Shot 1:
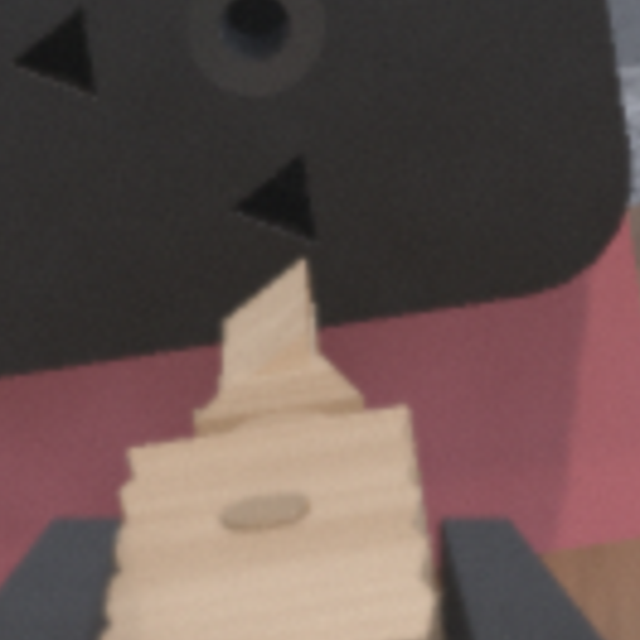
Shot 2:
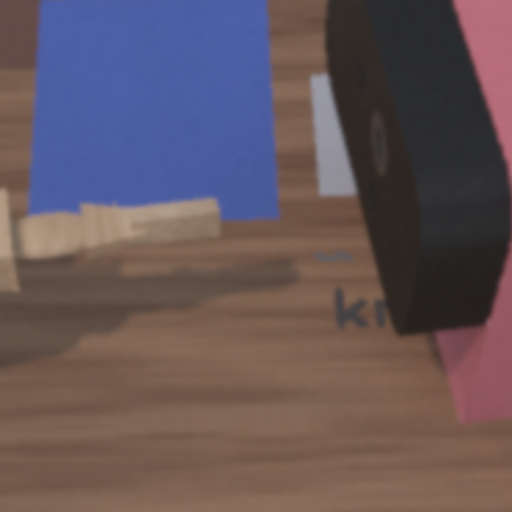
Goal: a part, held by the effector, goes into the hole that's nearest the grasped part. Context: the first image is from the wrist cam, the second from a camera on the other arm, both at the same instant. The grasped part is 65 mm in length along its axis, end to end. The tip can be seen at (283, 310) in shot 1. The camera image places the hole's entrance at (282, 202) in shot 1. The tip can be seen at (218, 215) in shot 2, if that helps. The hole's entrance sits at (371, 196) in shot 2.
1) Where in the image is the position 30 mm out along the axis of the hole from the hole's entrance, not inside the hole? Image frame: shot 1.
(283, 315)
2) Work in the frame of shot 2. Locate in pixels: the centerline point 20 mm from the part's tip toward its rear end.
(110, 228)
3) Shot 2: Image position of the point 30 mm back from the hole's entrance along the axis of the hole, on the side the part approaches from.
(212, 215)
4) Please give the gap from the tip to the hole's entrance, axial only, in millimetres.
29
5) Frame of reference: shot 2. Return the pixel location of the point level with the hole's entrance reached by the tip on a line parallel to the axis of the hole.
(371, 196)
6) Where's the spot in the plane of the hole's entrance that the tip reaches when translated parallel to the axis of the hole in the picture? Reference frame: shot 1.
(283, 202)
